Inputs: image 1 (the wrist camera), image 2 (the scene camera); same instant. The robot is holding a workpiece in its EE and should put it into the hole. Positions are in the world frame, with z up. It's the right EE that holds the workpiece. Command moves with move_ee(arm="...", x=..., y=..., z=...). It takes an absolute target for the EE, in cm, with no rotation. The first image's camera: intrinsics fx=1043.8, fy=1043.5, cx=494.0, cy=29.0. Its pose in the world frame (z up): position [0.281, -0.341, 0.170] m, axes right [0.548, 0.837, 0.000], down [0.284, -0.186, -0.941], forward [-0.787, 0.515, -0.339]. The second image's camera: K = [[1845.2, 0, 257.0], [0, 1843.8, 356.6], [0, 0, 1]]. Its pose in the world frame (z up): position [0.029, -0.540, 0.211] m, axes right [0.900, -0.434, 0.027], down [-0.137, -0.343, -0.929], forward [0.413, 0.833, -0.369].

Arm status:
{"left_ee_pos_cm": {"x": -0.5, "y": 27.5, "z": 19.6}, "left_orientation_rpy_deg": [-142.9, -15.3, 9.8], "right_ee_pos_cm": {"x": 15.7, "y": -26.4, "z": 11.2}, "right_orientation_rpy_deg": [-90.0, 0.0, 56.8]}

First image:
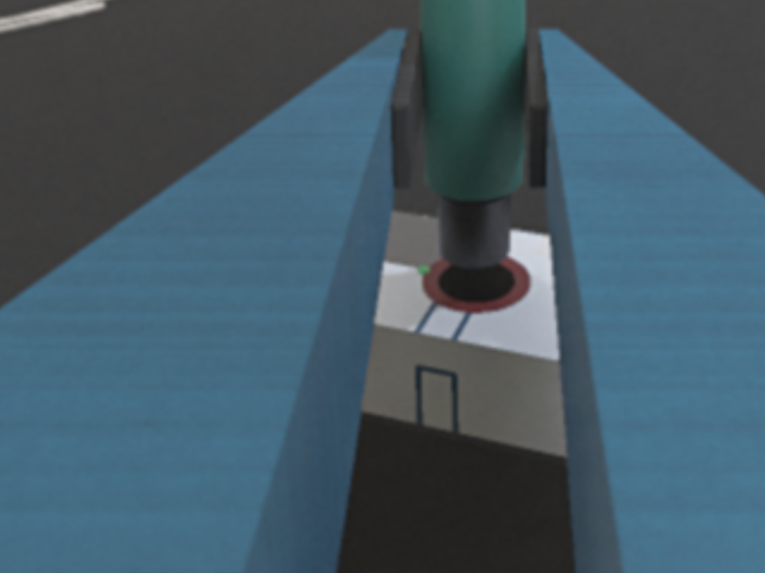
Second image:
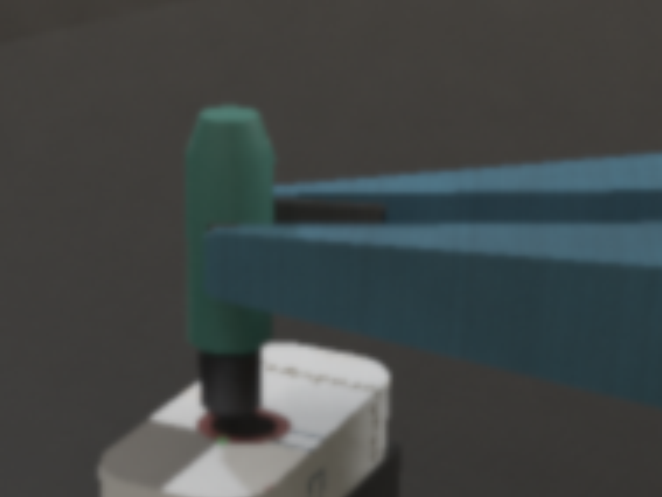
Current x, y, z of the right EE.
{"x": 15.7, "y": -26.4, "z": 11.2}

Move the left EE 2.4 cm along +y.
move_ee(arm="left", x=-0.5, y=29.9, z=19.6)
